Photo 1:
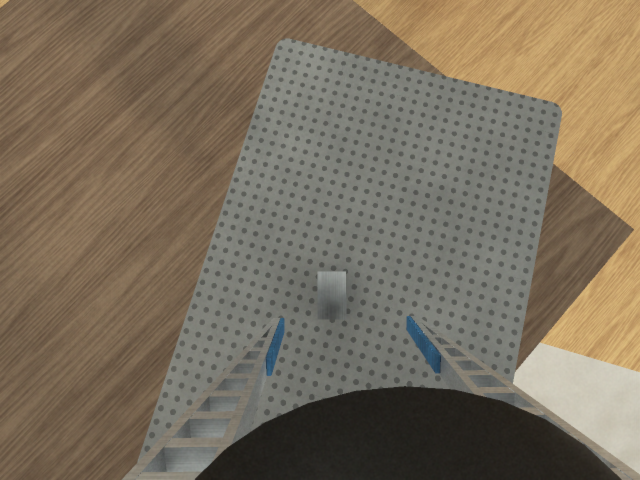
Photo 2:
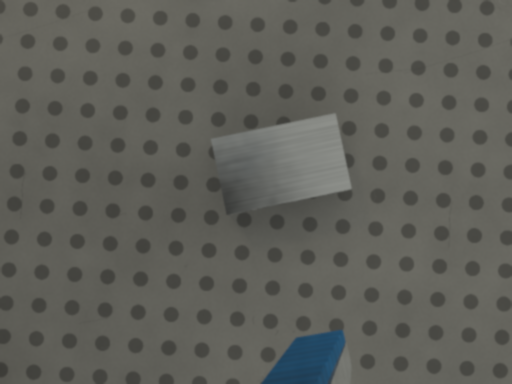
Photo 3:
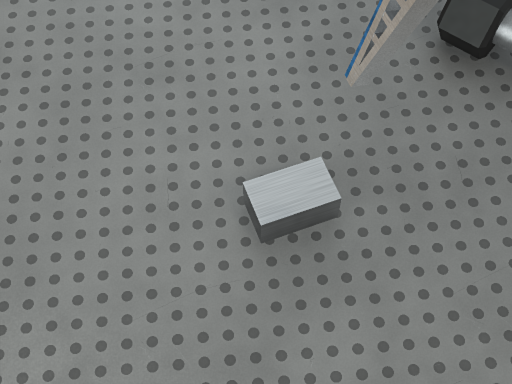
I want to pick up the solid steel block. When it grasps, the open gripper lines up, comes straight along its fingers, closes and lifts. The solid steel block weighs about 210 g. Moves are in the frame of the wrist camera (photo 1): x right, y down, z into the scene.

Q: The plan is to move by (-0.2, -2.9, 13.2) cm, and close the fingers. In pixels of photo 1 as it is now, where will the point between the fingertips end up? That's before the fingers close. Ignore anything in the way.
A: (330, 254)

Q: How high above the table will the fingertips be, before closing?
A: 1.8 cm

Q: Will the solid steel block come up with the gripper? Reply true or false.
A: false
